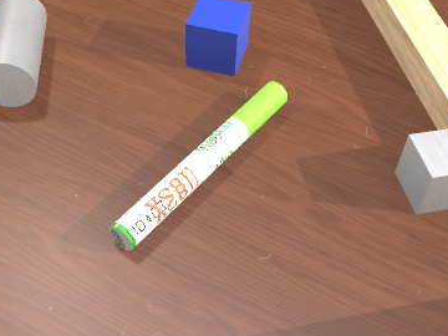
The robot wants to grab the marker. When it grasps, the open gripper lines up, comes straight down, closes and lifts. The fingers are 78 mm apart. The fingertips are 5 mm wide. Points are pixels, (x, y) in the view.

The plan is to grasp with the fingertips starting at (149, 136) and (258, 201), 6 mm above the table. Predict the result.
It's held firmly, and lifts cleanly.
